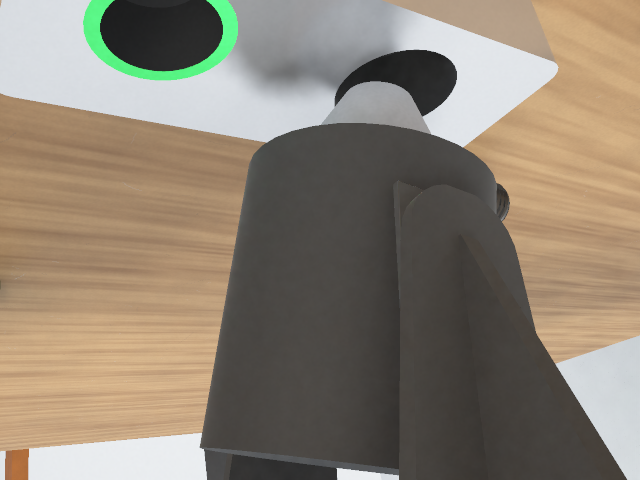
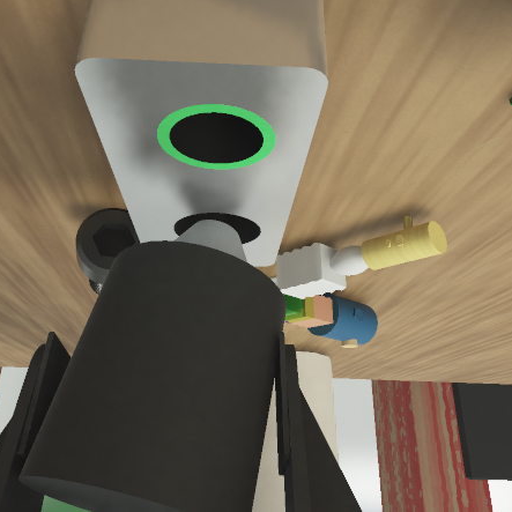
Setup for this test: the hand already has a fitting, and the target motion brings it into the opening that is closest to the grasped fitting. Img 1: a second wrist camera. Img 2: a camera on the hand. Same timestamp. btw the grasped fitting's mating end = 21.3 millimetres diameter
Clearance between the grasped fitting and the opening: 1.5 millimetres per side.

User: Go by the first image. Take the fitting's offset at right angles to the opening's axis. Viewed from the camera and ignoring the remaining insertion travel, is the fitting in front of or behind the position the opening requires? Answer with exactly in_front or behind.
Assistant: in_front

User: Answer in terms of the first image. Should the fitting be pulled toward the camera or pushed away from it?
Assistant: pushed

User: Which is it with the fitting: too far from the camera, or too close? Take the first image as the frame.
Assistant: Too close to the camera, 3.4 mm.

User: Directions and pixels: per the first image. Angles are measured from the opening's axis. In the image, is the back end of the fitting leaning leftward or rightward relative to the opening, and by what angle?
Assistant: Leftward, 17°

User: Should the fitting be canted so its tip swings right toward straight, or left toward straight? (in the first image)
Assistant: Left

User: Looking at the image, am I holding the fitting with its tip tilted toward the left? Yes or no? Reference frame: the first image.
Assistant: No

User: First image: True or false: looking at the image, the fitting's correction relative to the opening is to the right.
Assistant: True

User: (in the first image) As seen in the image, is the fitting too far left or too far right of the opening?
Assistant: Too far left

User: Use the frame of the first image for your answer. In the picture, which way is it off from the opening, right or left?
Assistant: left
